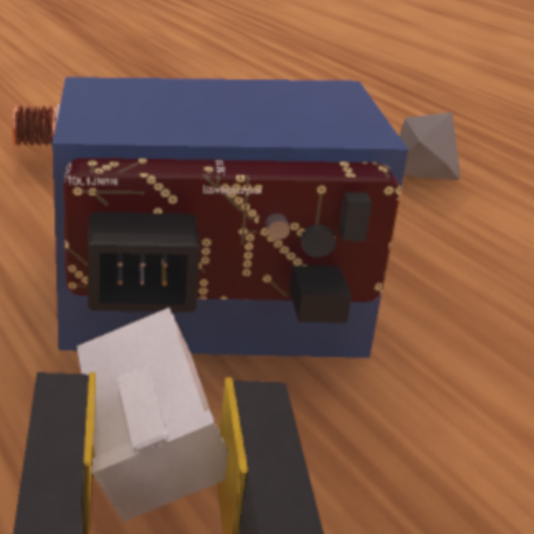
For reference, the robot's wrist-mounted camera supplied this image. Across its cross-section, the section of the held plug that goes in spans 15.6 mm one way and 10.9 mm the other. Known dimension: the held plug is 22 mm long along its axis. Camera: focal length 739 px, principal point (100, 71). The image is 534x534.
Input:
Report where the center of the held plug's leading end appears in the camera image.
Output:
(134, 348)
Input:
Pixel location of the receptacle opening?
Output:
(142, 279)
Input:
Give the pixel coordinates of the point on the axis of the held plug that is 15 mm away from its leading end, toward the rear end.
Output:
(155, 427)
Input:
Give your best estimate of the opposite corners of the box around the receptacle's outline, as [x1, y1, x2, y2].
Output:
[98, 252, 188, 305]
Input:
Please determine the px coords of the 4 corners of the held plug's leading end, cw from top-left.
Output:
(76, 345), (168, 306), (190, 352), (102, 389)
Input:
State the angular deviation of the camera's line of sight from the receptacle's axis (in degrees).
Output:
38.7
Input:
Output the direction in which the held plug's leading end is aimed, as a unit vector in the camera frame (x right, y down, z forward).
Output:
[-0.15, -0.41, 0.90]
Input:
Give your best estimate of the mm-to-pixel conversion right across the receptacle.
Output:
5.4
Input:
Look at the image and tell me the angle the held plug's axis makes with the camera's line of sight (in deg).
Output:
46.2
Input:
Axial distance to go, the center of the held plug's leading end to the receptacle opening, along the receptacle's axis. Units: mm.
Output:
20.0 mm
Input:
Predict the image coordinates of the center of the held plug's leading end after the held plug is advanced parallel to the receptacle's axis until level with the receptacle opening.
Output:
(133, 269)
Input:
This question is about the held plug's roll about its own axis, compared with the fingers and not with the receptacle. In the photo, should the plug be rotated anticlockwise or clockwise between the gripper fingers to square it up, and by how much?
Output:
It should be rotated 22.7° clockwise between the fingers.
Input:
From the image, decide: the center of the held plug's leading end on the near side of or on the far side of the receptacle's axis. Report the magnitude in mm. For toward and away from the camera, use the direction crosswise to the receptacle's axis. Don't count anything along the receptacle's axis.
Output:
2.3 mm to the near side
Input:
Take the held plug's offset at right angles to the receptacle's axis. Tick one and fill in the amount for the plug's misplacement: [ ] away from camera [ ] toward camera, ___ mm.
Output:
Toward camera, 2.3 mm
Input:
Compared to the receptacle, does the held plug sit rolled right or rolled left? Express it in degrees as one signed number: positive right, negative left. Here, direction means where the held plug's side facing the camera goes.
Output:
-21.6
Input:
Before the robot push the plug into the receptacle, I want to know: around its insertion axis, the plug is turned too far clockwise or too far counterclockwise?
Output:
Too far counterclockwise
